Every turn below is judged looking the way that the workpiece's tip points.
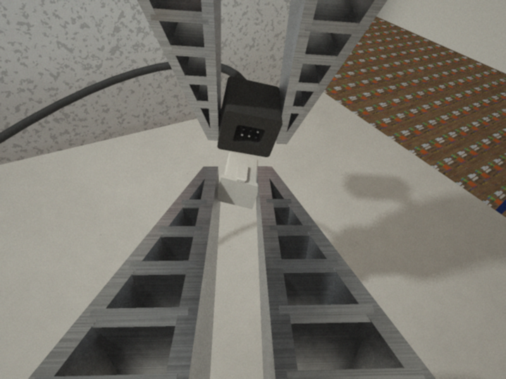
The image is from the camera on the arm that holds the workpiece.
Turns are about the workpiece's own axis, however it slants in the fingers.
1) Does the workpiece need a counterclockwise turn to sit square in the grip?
Yes
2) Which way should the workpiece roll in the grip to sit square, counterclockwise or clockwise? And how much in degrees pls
15° counterclockwise
